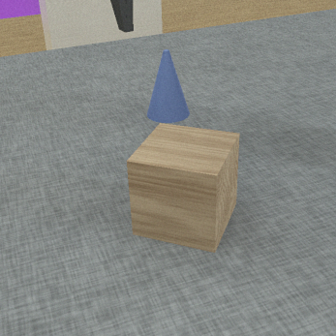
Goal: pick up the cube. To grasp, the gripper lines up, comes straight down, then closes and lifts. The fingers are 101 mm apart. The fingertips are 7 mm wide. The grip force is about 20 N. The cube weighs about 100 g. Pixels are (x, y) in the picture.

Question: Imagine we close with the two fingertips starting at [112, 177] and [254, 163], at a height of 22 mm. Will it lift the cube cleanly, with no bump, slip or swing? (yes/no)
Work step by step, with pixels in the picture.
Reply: Way in: clear.
The fingers overlap it by 34 mm from their tips.
They meet a corner or a slope.
That's too steep for friction to hold.
Answer: no
